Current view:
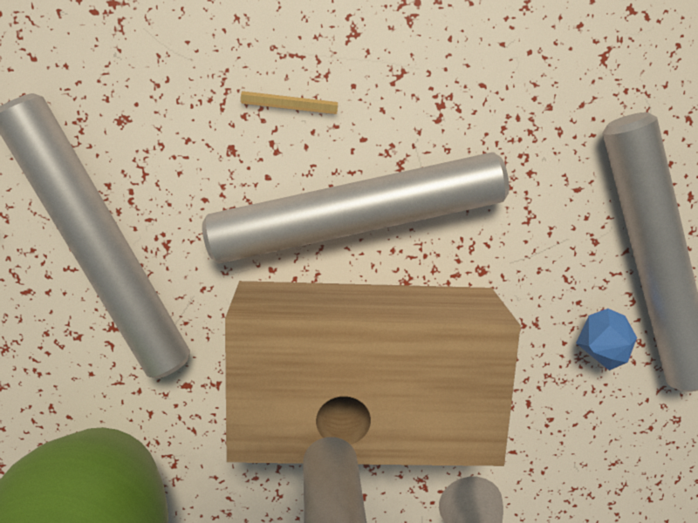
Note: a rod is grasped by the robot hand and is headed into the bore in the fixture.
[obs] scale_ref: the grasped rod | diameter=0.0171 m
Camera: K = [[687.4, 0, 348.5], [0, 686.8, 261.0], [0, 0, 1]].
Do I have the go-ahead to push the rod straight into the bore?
No. Shift the rod 4.8 mm to the right and 11.5 mm nearer to the camera. Then push it straight in.

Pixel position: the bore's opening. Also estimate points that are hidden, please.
x=343, y=421

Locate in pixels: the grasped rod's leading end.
x=329, y=457

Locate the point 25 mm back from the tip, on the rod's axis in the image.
x=333, y=505

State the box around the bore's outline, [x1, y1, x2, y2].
[316, 396, 370, 445]

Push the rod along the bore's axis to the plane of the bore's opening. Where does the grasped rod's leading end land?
x=329, y=453
